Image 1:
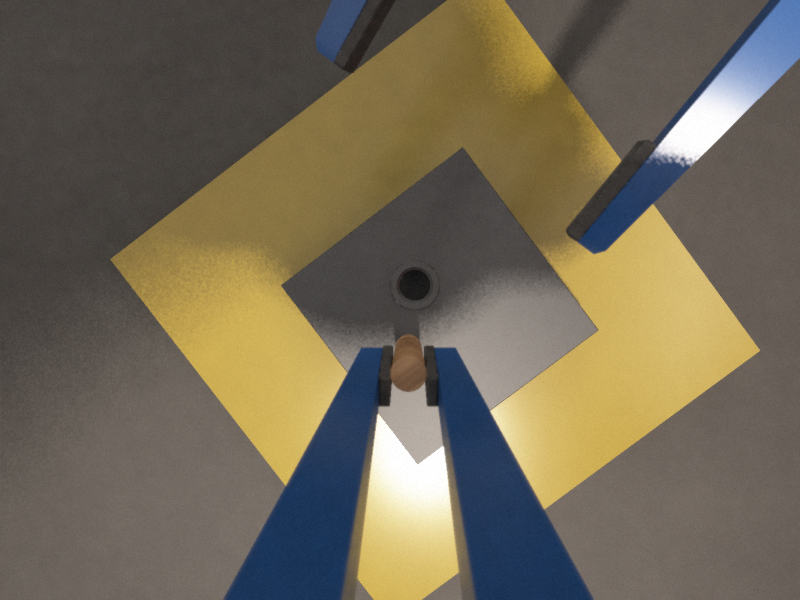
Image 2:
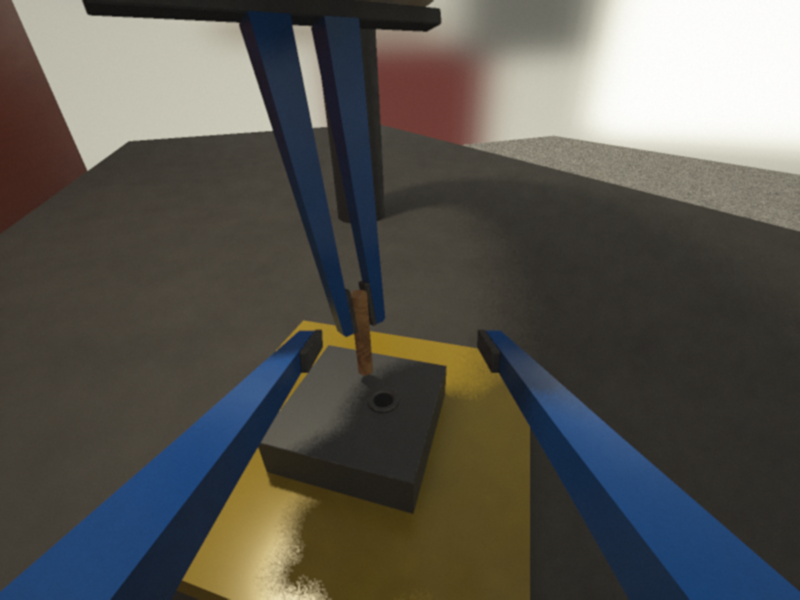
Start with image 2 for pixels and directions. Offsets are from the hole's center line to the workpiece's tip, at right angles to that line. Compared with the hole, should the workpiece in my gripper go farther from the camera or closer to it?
It should go closer to the camera.
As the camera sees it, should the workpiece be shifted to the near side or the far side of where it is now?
the near side
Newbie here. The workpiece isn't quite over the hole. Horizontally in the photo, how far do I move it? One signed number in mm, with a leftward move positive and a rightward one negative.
-7.6 mm
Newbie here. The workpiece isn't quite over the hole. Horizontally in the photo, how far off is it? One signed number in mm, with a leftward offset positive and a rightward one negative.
+7.6 mm
